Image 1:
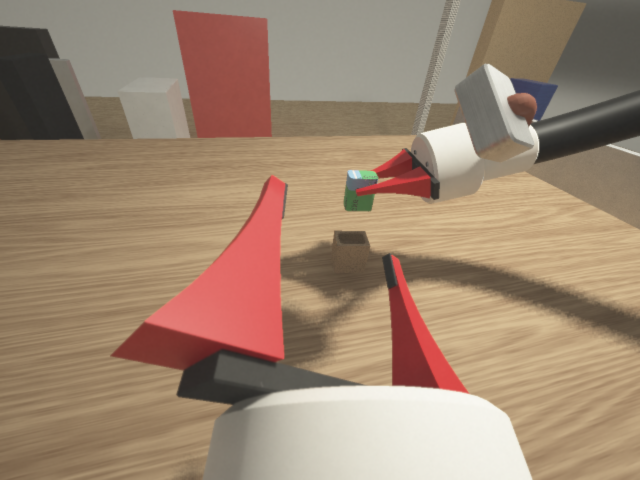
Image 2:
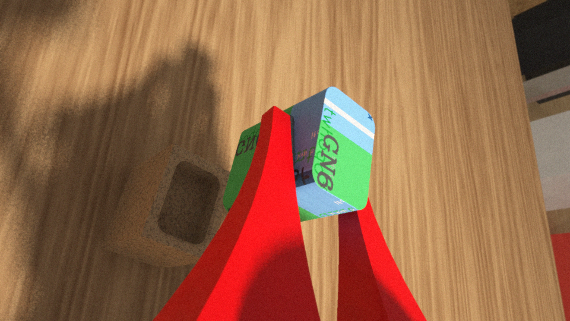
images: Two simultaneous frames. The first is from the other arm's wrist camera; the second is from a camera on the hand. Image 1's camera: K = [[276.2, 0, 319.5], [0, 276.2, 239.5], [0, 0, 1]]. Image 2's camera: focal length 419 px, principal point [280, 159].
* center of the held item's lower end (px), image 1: [357, 206]
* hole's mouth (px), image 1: [351, 237]
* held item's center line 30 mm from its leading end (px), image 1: [361, 183]
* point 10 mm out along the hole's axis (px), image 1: [352, 231]
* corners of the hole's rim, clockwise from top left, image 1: [338, 232], [362, 232], [366, 243], [340, 243]
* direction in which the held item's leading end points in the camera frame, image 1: [-0.07, 0.80, 0.60]
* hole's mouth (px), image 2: [192, 201]
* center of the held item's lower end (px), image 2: [257, 178]
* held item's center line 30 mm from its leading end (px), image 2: [320, 155]
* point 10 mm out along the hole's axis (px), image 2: [204, 197]
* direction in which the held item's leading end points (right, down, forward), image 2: [-0.64, 0.24, 0.72]
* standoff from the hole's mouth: 45.0 mm
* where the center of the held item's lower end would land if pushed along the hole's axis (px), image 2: [192, 201]
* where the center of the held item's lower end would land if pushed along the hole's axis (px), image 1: [351, 237]
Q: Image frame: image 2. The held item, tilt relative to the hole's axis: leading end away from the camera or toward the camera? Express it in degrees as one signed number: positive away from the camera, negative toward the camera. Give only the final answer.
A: 0
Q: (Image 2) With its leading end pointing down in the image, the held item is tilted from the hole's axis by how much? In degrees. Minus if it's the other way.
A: 0
